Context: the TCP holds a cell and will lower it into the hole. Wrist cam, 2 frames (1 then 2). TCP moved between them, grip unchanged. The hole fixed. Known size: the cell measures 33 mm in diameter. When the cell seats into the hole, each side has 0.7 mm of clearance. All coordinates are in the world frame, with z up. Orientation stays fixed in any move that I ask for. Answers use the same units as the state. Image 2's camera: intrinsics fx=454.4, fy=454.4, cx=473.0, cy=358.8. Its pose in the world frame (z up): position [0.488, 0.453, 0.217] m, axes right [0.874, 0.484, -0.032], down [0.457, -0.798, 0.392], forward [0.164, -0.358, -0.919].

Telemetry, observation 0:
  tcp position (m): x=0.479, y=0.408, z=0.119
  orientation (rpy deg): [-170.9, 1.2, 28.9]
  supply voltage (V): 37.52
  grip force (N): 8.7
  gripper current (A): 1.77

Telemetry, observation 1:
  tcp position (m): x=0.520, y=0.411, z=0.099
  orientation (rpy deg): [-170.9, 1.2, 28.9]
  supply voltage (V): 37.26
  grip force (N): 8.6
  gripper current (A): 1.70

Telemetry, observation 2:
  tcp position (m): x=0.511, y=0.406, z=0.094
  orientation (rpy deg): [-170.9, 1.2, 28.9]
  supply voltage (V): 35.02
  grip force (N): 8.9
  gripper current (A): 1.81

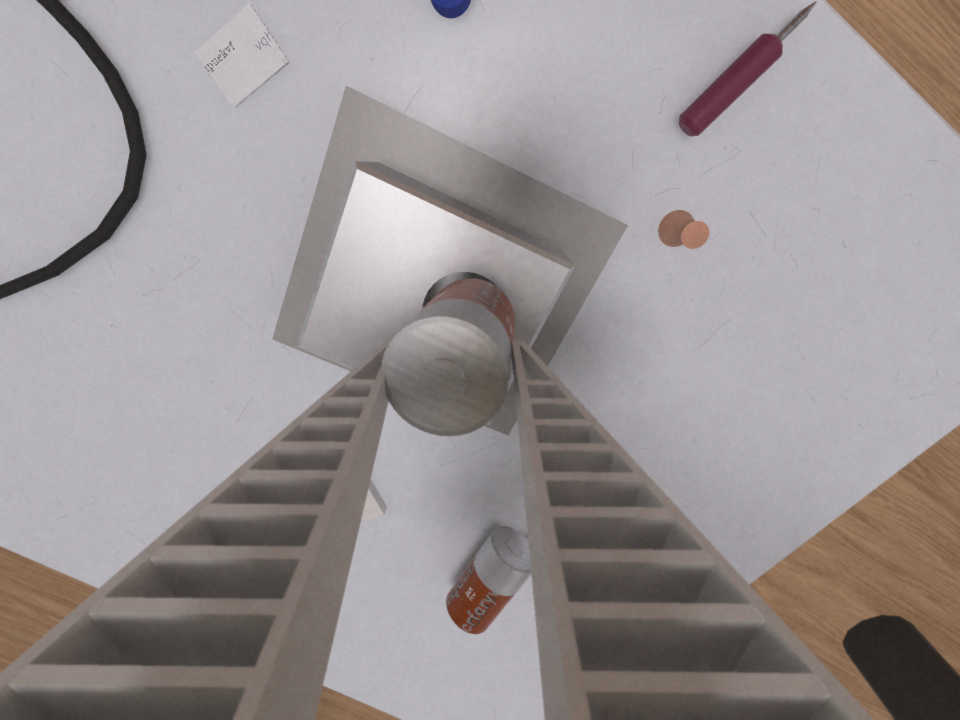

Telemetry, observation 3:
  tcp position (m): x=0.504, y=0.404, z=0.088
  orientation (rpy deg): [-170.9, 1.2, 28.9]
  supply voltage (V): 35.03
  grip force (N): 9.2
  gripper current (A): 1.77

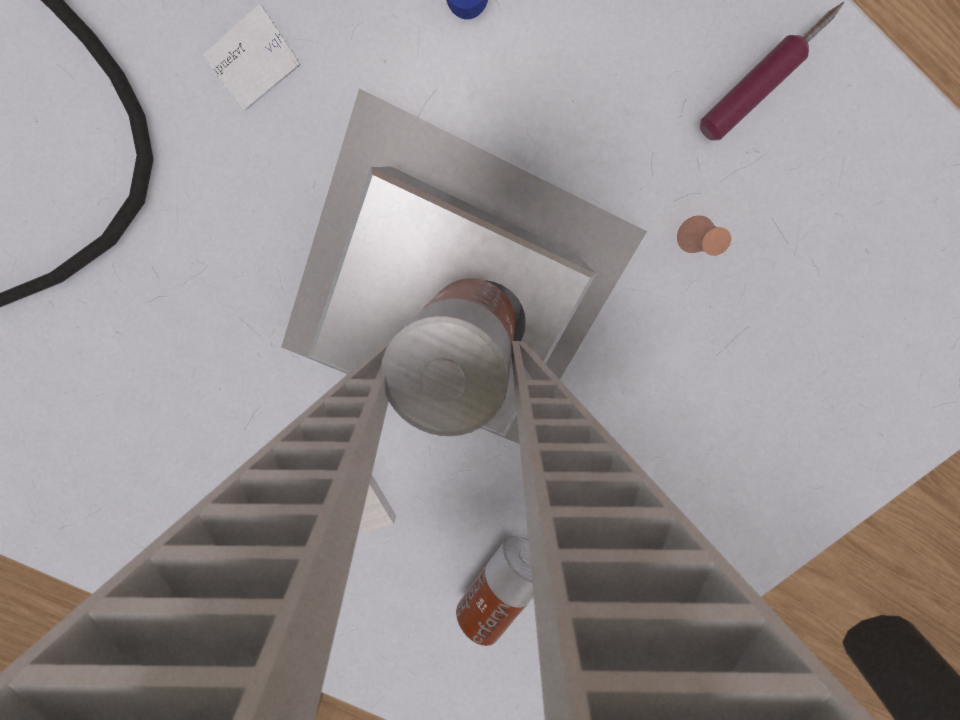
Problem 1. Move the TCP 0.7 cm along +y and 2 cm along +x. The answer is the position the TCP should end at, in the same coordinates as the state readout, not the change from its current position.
x=0.524, y=0.411, z=0.088

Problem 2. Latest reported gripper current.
1.77 A

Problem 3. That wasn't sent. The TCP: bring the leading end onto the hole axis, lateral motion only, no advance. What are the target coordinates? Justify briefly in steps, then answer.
Now at x=0.504, y=0.404, z=0.088
Move by x=0.004, y=0.000, z=0.000
x: 0.504 + 0.004 = 0.508
y: 0.404 + 0.000 = 0.404
z: 0.088 + 0.000 = 0.088
Answer: x=0.508, y=0.404, z=0.088
